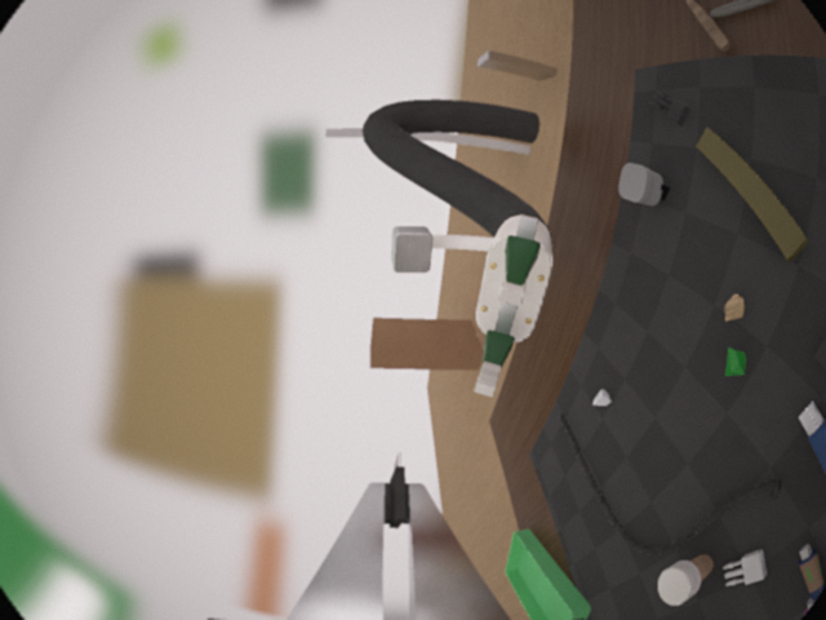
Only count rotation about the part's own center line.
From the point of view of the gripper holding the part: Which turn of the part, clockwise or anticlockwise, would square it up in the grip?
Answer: Anticlockwise
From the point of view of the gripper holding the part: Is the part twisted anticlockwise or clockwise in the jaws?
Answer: Clockwise
